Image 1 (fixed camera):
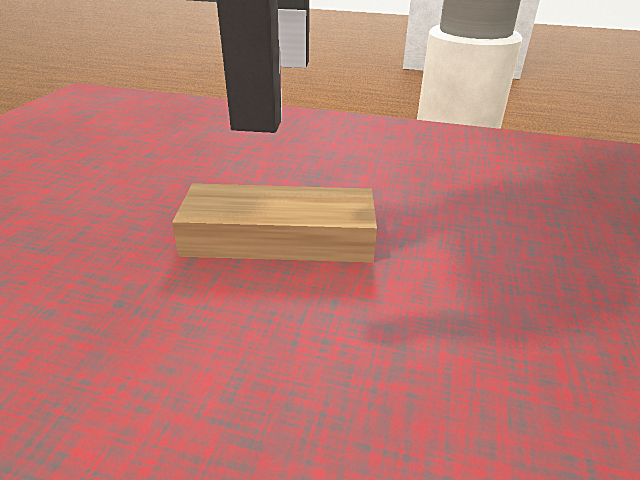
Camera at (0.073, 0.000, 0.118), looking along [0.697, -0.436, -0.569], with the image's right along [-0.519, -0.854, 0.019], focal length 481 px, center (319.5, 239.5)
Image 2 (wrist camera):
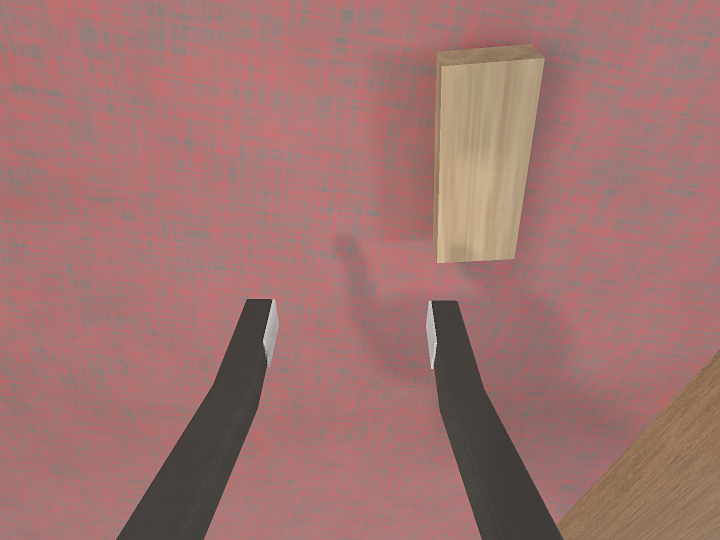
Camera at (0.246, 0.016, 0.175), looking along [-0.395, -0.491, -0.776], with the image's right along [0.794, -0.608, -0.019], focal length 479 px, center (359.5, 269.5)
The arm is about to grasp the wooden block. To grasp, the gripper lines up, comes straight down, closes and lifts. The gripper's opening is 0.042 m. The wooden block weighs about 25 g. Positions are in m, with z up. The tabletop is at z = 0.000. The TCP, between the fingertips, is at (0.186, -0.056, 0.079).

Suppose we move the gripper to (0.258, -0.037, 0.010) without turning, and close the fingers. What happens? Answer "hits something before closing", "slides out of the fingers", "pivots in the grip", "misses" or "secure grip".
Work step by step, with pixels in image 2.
Open fingertips: (435, 25) and (569, 24)
Their height above the table: 0.010 m
Way in: clear.
Between the pads: nothing. They close 0.003 m to the side of it.
Answer: misses
